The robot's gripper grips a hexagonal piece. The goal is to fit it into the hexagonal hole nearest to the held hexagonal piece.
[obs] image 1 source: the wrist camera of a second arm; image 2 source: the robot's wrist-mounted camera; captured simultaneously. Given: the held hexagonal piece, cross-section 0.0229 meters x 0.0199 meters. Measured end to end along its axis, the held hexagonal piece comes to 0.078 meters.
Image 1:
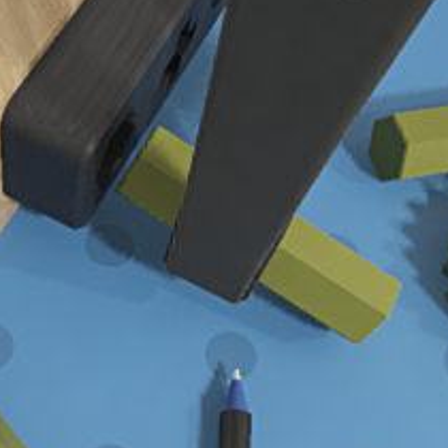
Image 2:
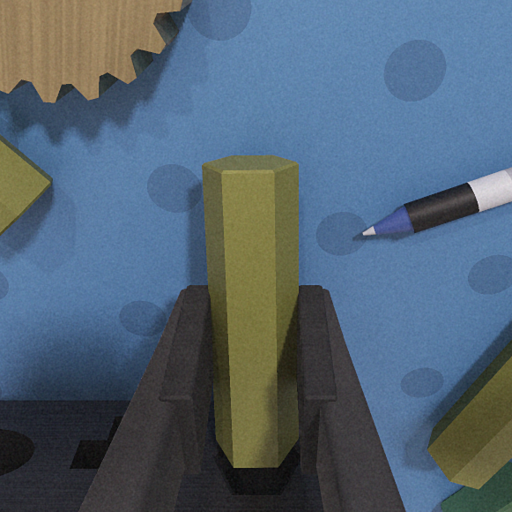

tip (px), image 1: (135, 158)
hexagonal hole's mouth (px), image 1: (116, 150)
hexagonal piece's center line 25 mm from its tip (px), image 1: (212, 208)
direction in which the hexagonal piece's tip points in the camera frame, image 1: [-0.85, -0.53, -0.06]
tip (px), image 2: (257, 440)
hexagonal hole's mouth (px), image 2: (257, 453)
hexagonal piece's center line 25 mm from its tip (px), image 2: (255, 361)
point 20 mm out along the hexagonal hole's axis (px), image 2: (256, 406)
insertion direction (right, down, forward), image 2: [0.00, 0.88, 0.47]
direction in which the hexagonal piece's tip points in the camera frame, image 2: [0.01, 0.97, 0.25]
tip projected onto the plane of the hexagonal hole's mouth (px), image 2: (257, 453)
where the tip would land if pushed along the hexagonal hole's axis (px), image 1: (116, 150)
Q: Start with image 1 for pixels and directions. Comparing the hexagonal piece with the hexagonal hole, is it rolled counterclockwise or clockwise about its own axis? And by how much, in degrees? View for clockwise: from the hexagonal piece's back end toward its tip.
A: 0°
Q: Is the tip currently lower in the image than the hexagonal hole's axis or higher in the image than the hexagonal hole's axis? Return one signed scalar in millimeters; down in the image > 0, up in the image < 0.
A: 0.0
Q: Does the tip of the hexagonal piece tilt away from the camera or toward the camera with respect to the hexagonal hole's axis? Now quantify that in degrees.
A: 11° toward
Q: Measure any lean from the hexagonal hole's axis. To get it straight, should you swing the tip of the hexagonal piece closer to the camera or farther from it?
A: farther
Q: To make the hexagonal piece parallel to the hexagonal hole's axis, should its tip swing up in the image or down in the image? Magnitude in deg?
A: 7° down
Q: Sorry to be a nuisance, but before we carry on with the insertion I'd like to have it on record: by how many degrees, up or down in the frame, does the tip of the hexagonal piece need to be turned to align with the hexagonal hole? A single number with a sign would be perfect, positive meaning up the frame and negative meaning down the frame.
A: -7°
